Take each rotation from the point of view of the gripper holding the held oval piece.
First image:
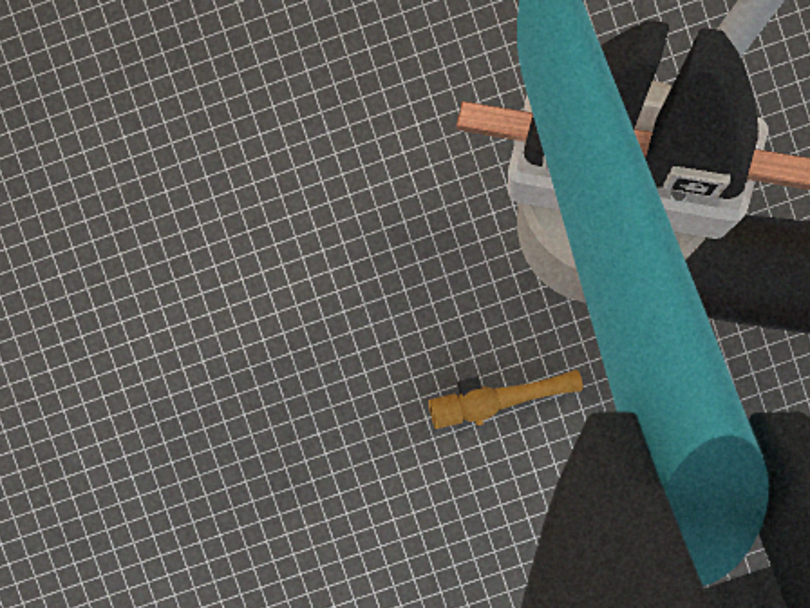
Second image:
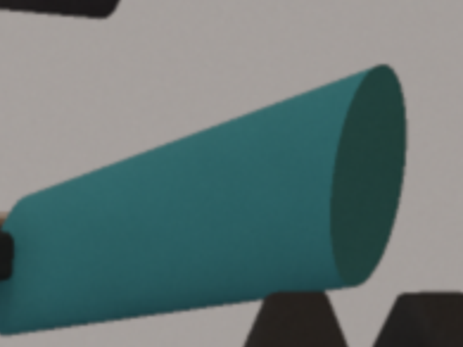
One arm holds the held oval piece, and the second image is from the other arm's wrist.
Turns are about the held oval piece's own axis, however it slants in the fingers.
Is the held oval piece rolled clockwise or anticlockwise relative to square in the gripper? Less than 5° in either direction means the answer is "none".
anticlockwise

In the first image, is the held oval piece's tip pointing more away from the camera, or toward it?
away
